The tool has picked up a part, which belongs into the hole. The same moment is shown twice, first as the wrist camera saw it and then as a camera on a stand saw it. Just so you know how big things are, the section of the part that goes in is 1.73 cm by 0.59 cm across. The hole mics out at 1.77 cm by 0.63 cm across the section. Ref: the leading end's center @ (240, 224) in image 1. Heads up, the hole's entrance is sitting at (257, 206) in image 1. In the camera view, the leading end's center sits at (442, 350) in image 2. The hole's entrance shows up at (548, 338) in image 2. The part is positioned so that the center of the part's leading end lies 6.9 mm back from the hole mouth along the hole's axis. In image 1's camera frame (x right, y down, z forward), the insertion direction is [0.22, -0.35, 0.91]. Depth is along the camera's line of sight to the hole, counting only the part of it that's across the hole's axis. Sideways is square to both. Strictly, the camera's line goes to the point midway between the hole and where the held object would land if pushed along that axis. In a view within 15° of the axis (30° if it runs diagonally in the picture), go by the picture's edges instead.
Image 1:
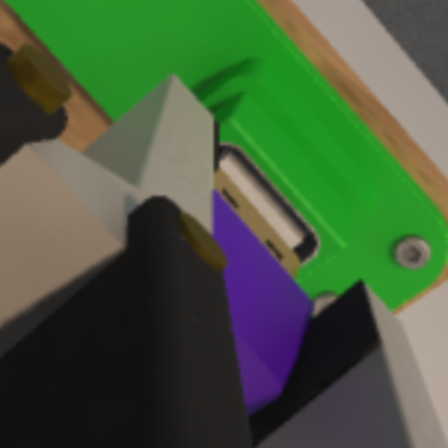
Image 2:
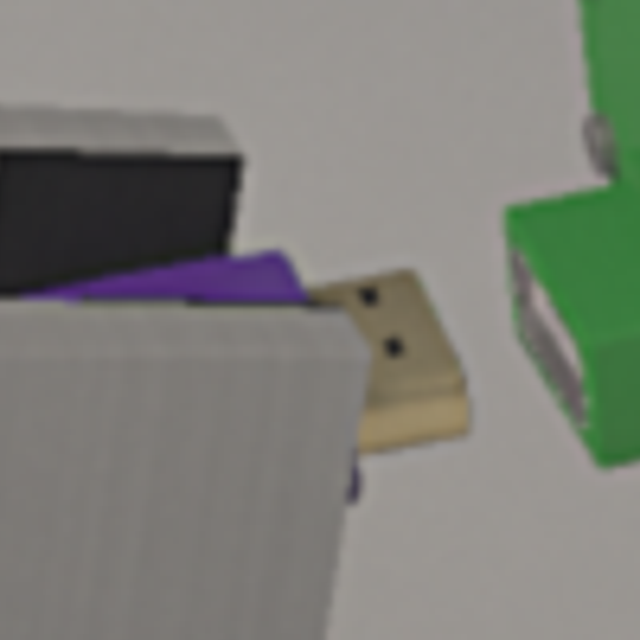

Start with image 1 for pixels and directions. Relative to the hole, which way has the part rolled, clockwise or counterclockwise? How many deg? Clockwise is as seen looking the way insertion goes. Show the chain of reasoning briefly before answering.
Across its leading end, its midline runs from (191, 168) to (289, 280)
Matched to the hole, that would run from (191, 168) to (289, 280)
So it's rolled about 0°
=> 0°
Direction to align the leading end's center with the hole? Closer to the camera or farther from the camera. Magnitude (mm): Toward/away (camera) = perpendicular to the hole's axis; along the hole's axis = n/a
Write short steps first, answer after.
Image 1: leading end at (240, 224), hole at (257, 206)
Image 2: leading end at (442, 350), hole at (548, 338)
Let g be the gap along the axis, d the offset away from image 1's camera, and s the offset to the right in image 1
s ≈ -1.0 mm
In image 1 it looks 2.7 mm out along the axis: 0.47 g + 0.88 d + 0.01 s = 2.7
In image 2 it looks 7.0 mm out along the axis: 0.98 g - 0.19 s = 7.0
Solving: g = 6.9 mm, d = -0.6 mm
=> farther, 0.6 mm
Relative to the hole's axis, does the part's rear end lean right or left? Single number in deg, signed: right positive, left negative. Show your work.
Leading end at (240, 224)
10 mm back along its center line: (220, 262)
If it were straight, that would be at (222, 265)
The difference has a component of 3.3 px left
At about 9.22 px/mm, that's 3.3 / 9.22 = 0.4 mm
Its rear end leans asin(0.4 / 10) = 2° that way, so its leading end points right
=> -2
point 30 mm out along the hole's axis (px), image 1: (202, 334)
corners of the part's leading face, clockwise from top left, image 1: (173, 182), (210, 154), (308, 267), (270, 293)
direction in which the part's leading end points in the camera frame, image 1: [0.24, -0.32, 0.92]
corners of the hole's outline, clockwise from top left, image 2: (508, 239), (578, 353), (588, 438), (518, 323)
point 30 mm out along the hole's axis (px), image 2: (105, 430)
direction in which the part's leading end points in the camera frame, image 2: [0.95, -0.20, 0.23]
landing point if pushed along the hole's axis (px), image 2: (543, 329)
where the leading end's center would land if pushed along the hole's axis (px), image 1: (252, 198)
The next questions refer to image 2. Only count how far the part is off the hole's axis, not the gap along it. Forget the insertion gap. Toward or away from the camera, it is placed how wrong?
Too far away from the camera
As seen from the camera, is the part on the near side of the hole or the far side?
far
